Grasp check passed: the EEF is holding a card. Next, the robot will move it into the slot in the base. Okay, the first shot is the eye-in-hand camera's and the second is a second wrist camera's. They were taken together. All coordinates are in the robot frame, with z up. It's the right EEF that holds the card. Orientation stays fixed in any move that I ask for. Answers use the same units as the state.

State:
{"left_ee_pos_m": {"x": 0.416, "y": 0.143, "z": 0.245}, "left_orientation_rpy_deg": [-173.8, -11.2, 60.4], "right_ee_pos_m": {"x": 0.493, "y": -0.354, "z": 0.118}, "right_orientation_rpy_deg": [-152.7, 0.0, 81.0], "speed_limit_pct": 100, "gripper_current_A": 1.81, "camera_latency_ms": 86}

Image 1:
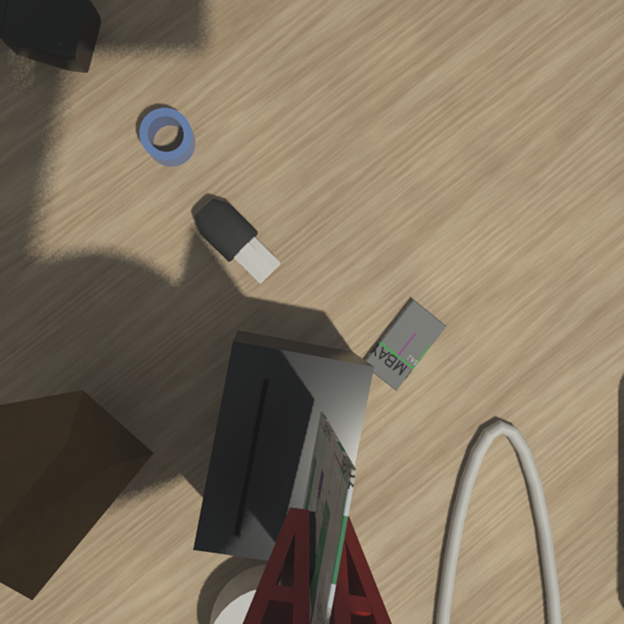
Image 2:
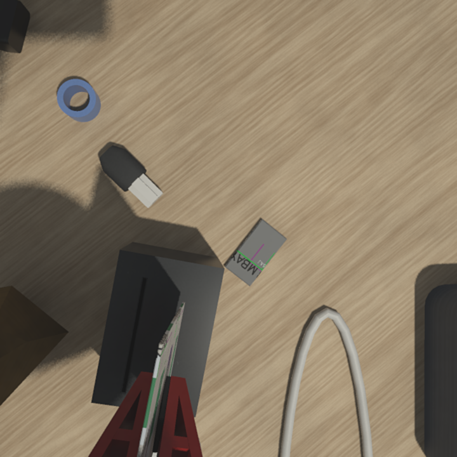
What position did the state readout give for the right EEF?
{"x": 0.493, "y": -0.354, "z": 0.118}
